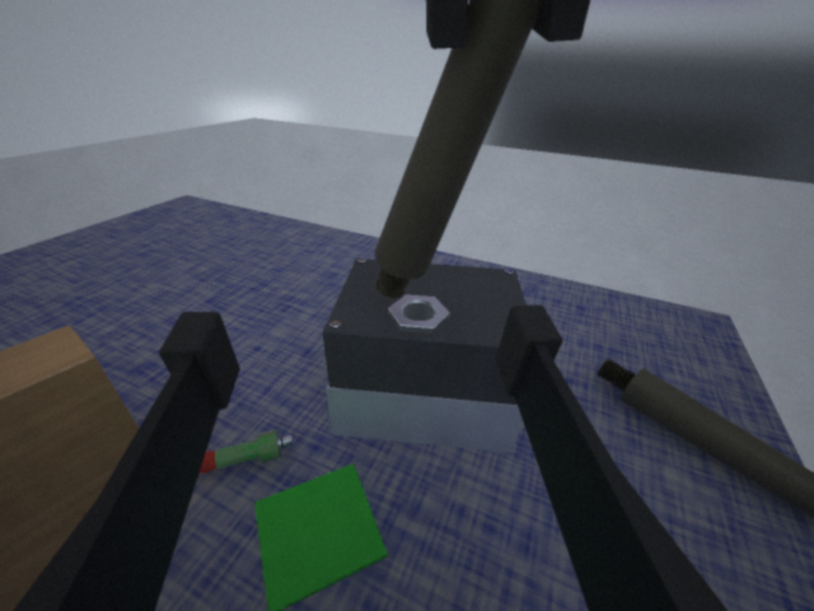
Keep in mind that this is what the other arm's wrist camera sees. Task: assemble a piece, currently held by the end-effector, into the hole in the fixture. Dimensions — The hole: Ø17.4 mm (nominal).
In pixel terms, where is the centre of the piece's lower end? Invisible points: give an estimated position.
(390, 288)
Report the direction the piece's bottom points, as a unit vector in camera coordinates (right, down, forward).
[-0.30, 0.63, 0.72]
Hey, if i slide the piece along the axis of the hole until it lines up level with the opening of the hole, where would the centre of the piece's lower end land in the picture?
(389, 305)
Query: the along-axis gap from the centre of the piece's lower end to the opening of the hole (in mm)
11.0
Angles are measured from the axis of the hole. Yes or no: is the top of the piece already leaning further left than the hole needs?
no
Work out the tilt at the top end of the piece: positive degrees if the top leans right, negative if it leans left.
+16.0°
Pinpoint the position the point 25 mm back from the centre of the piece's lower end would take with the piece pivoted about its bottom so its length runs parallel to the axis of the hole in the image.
(390, 244)
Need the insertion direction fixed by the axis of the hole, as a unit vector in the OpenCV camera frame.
[-0.03, 0.82, 0.57]
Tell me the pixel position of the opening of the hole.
(418, 309)
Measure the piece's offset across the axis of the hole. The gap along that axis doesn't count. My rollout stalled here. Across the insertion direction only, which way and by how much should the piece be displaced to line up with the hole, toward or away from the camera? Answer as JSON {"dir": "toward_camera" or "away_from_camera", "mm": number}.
{"dir": "toward_camera", "mm": 3.7}
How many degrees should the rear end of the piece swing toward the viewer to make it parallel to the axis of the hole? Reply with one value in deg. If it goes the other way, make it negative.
-13.8
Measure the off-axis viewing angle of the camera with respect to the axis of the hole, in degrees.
54.8
